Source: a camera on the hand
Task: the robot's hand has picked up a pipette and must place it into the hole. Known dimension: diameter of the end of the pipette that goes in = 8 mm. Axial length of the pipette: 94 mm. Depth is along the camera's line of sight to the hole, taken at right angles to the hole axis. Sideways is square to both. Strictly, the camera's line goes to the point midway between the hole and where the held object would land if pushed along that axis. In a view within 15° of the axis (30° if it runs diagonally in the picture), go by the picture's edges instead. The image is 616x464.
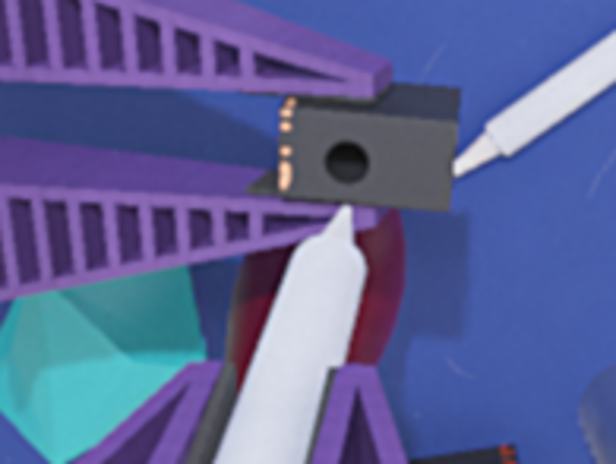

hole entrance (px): [347, 162]
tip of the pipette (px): [346, 210]
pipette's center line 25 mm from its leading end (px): [327, 270]
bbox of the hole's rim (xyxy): [324, 140, 370, 184]
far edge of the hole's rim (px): [339, 182]
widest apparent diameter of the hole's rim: 47 px
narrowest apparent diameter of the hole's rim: 43 px
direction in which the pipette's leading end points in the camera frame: [0.05, -0.41, 0.91]
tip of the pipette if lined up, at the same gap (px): [328, 209]
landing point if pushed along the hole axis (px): [363, 163]
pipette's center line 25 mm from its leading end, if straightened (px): [326, 265]
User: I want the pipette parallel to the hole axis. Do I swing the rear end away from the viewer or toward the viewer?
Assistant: toward
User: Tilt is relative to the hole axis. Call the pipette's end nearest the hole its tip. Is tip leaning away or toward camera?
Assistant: toward
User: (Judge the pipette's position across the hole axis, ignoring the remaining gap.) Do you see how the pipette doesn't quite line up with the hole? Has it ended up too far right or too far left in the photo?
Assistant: It's ended up too far right.
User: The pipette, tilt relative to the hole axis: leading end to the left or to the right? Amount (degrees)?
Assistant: 1° left
